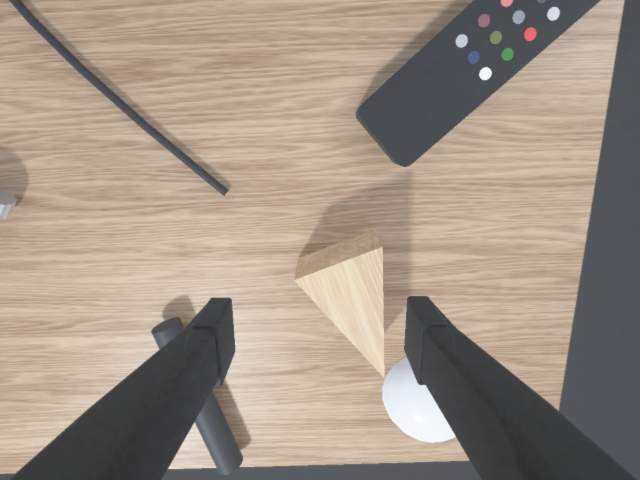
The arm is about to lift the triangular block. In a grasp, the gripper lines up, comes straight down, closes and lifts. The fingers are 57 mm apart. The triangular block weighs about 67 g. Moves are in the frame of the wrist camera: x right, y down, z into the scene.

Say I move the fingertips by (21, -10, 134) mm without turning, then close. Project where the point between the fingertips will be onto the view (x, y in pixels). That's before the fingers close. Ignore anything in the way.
(350, 266)

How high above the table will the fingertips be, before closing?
19 mm

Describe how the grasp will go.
A finger hits the triangular block on the way in.
